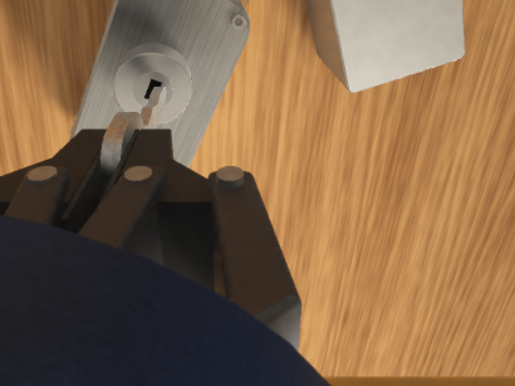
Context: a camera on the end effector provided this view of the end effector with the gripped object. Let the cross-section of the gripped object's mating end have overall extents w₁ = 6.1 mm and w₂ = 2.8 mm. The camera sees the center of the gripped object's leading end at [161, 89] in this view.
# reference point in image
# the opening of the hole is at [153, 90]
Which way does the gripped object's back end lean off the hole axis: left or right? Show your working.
Tip at [161, 89]
20 mm back along its center line: [148, 118]
If it were straight, that would be at [158, 118]
The difference has a component of 10.3 px left
At about 3.93 px/mm, that's 10.3 / 3.93 = 2.6 mm
Its back end leans asin(2.6 / 20) = 7° that way, so its tip points right
Answer: Left
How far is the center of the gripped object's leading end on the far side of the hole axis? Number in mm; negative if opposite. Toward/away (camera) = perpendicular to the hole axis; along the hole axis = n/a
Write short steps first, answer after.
Tip at [161, 89], hole at [153, 90]
Gap along the axis ≈ 1.9 mm
Pushed straight in, it lands at [161, 87]
Its miss has a component of 4.2 px closer to the camera
Scale that way ≈ 3.07 px/mm
Offset = 4.2 / 3.07 = 1.4 mm
Answer: -1.4
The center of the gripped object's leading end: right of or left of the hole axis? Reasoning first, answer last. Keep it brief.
Tip at [161, 89], hole at [153, 90]
Gap along the axis ≈ 1.9 mm
Pushed straight in, it lands at [161, 87]
Its miss has a component of 8.1 px right
Scale that way ≈ 3.37 px/mm
Offset = 8.1 / 3.37 = 2.4 mm
Answer: Right
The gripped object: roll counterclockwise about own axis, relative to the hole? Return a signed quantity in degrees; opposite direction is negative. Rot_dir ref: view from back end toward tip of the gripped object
25
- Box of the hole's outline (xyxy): [143, 78, 162, 101]
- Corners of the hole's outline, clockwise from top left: [151, 78], [162, 82], [154, 101], [143, 98]
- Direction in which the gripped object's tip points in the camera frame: [0.00, -0.46, 0.89]
